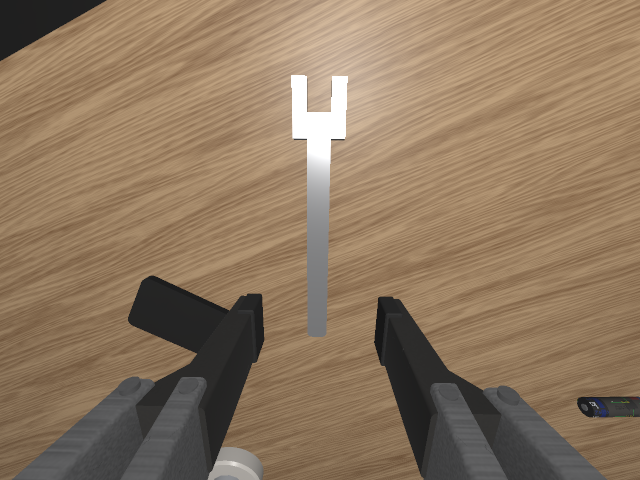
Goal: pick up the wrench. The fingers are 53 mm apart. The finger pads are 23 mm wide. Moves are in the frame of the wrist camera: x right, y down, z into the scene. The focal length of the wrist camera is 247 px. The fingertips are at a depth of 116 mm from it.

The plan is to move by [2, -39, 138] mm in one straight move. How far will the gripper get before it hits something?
All the way

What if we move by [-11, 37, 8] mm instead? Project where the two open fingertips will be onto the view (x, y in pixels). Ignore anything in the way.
[245, 386] and [350, 389]

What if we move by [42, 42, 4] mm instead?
[350, 401] and [459, 404]

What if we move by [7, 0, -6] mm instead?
[275, 322] and [394, 325]
